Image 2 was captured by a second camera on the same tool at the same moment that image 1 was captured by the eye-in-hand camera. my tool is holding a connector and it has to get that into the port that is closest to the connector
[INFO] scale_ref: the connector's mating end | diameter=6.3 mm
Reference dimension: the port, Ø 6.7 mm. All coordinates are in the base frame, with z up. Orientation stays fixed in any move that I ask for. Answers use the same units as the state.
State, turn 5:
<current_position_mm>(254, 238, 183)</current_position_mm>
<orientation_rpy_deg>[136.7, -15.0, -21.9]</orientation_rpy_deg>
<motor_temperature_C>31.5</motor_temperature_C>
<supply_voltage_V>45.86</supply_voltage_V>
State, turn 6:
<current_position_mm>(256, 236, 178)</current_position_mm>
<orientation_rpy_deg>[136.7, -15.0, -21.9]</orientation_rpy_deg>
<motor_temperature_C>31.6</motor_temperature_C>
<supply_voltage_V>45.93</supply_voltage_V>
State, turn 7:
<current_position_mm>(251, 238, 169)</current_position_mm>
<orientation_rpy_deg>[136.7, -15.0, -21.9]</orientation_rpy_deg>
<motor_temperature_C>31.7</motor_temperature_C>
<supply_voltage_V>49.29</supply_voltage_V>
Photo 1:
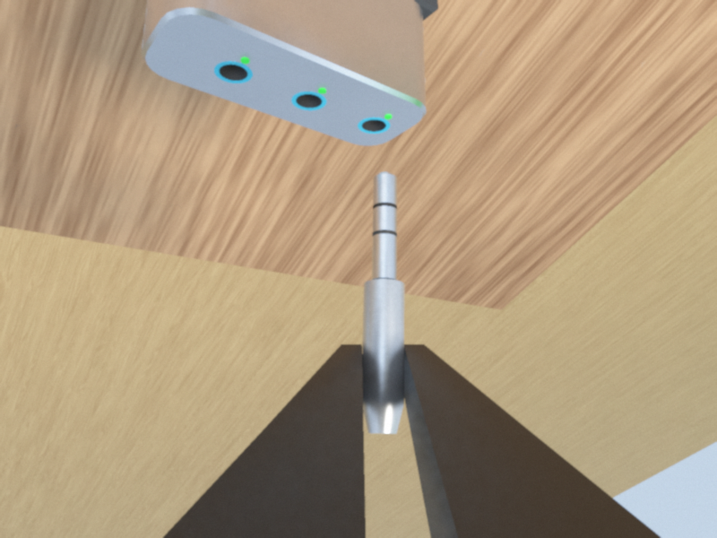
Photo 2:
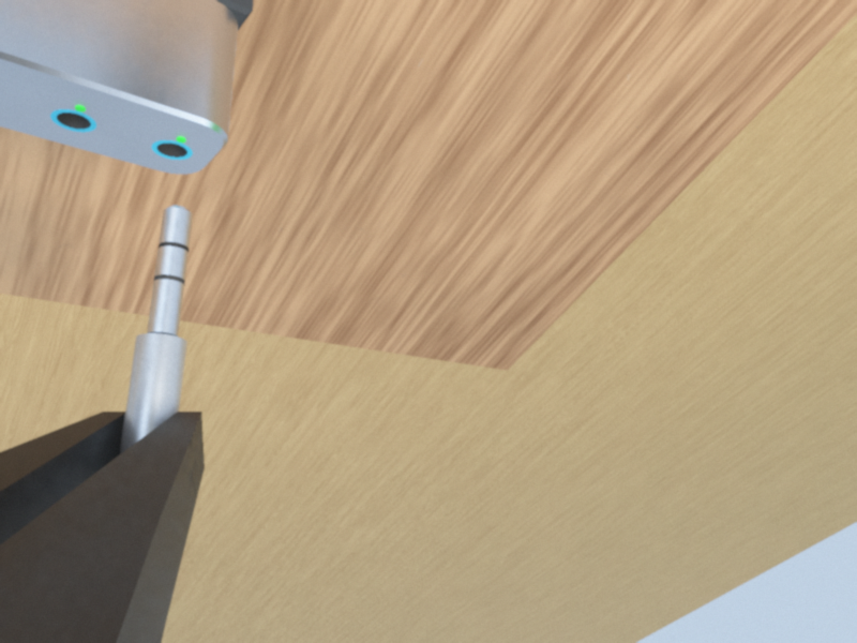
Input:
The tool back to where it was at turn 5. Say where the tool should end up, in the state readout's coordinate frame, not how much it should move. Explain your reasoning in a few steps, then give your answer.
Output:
Now at (251, 238, 169)
Move by (3, 0, 14)
x: 251 + 3 = 254
y: 238 + 0 = 238
z: 169 + 14 = 183
So: (254, 238, 183)
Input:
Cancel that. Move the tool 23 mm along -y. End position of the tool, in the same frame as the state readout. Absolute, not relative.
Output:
(251, 215, 169)
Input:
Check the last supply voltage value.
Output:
49.29 V
